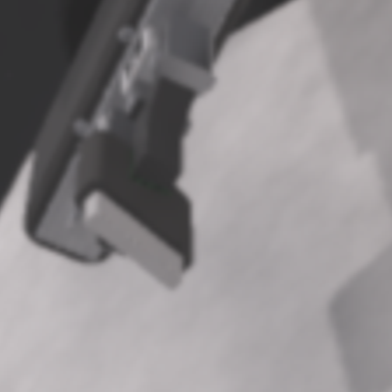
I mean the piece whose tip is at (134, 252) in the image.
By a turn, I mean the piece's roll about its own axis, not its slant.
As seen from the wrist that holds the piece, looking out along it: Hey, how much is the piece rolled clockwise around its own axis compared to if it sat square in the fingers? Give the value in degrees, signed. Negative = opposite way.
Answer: -16.8
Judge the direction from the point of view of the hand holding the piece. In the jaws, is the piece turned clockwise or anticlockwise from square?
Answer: anticlockwise
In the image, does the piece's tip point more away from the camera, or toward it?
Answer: toward
